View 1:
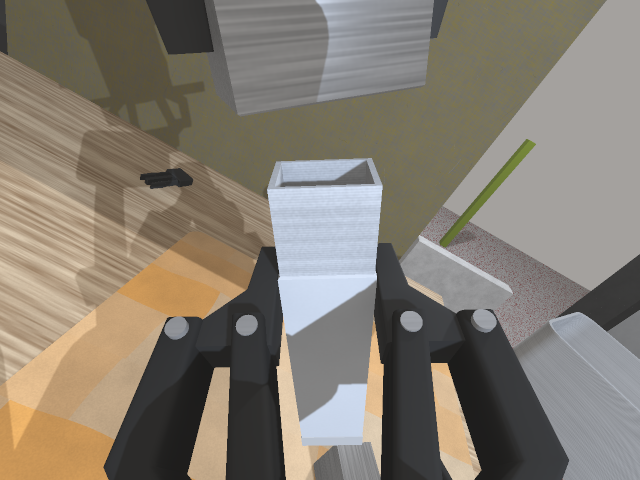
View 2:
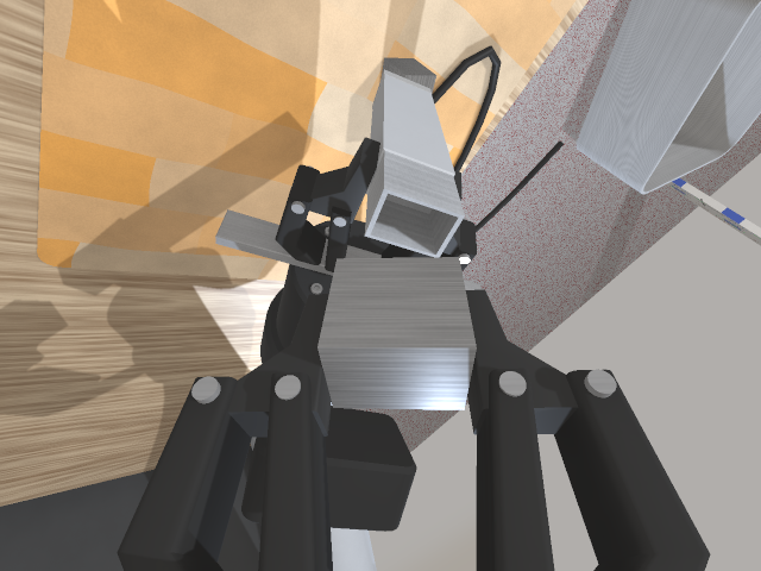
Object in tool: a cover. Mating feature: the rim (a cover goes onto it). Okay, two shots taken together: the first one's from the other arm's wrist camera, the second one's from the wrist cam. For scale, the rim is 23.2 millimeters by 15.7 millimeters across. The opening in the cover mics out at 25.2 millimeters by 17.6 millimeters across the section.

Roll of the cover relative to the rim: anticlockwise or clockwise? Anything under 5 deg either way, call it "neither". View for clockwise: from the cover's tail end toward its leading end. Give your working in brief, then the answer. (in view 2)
Across its leading end, its midline runs from (342, 290) to (455, 289)
Matched to the rim, that would run from (344, 273) to (448, 305)
So it's rolled about 23° anticlockwise
So: anticlockwise

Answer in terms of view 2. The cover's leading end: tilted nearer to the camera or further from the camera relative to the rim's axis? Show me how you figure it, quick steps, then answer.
If it were straight, the cover would be seen about 44° from end-on
It's seen about 42° from end-on
Its tail end leans 44 - 42 = 2° nearer to the camera, so its leading end points further from the camera
So: further

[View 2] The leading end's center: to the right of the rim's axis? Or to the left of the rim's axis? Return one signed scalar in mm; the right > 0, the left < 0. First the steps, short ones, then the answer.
Leading end at (398, 290), rim at (413, 226)
Gap along the axis ≈ 17.7 mm
Pushed straight on, it lands at (396, 247)
Its miss has a component of 18.1 px to the left
Scale that way ≈ 3.54 px/mm
Offset = 18.1 / 3.54 = 5.1 mm
So: -5.1

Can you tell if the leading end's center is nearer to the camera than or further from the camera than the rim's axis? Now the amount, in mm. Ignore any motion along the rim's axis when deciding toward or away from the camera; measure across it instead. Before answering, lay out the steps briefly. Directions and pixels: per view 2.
View 2: leading end at (398, 290), rim at (413, 226)
View 1: leading end at (312, 92), rim at (324, 172)
Let g be the gap along the axis, d the offset away from view 2's camera, and s the offset to the right in view 2
s ≈ -5.1 mm
In view 2 it looks 15.6 mm out along the axis: 0.56 g + 0.83 d + 0.04 s = 15.6
In view 1 it looks 13.1 mm out along the axis: 0.93 g - 0.34 d + 0.16 s = 13.1
Solving: g = 17.6 mm, d = 7.2 mm
So: 7.2 mm further

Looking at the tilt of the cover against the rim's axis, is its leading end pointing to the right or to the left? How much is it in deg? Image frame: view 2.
2 deg right

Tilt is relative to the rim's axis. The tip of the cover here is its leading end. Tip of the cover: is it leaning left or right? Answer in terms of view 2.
Right.

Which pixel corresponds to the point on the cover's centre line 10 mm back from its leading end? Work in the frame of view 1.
(306, 18)

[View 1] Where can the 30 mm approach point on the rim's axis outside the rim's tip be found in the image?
(319, 1)

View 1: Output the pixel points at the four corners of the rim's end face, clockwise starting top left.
(276, 161), (371, 158), (382, 185), (267, 189)

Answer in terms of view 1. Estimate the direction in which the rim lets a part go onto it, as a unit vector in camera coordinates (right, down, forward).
[0.04, 0.82, 0.57]

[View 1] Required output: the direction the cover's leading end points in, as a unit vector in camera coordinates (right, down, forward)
[0.07, 0.83, 0.56]

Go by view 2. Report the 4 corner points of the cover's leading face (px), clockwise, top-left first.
(337, 257), (459, 256), (451, 318), (346, 318)

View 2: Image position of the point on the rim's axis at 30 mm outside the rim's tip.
(421, 305)

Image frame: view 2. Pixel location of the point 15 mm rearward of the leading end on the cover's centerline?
(397, 335)

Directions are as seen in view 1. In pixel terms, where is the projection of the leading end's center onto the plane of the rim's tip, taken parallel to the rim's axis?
(316, 189)
